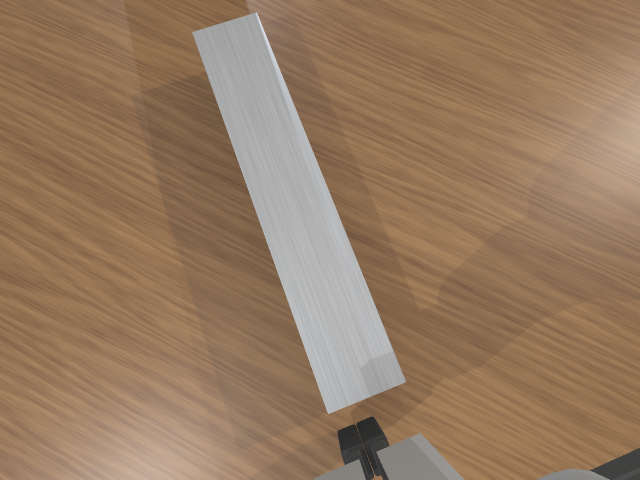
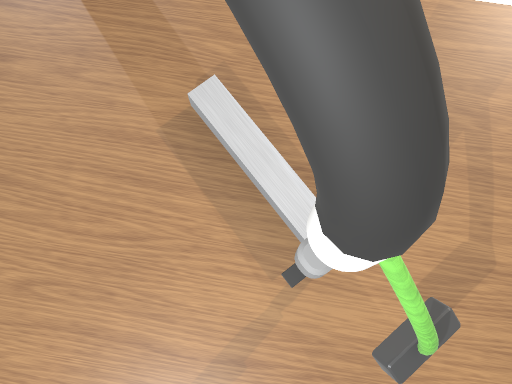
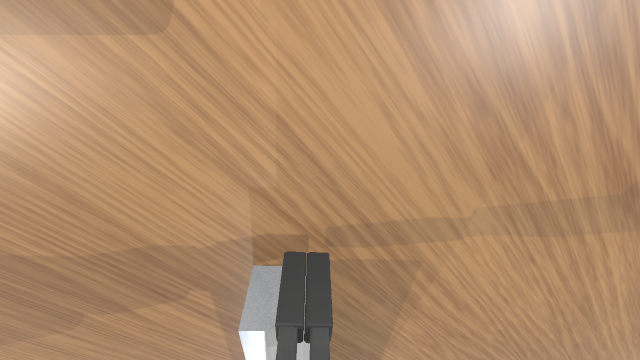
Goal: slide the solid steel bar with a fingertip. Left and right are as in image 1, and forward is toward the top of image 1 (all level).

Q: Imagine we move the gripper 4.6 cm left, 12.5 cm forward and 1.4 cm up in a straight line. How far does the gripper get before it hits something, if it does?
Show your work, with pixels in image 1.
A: Path of the gripper's tip: [360, 437] to [258, 152]
Height above the table: 1.1 cm to 2.4 cm
After 1.2 cm, a finger hits the solid steel bar at [352, 403].
Answer: About 1.2 cm
